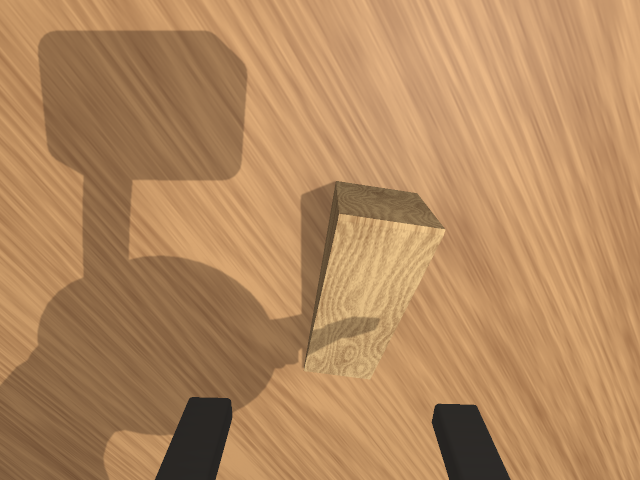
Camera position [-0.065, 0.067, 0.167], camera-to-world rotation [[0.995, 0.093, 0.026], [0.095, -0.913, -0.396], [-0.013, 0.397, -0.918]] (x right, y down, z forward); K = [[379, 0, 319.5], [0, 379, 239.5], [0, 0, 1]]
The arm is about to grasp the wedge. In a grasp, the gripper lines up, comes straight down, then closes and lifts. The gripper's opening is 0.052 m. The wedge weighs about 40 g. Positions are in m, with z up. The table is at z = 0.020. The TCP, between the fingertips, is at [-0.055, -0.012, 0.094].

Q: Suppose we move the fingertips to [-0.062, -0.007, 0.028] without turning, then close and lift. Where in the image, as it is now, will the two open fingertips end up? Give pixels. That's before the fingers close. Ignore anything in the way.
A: [251, 269] and [377, 273]

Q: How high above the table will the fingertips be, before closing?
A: 0.008 m

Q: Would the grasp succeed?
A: No

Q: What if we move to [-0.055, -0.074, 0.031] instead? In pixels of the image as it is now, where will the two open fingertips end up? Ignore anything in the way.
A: [261, 396] and [370, 399]

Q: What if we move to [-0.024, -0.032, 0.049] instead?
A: [335, 359] and [469, 362]
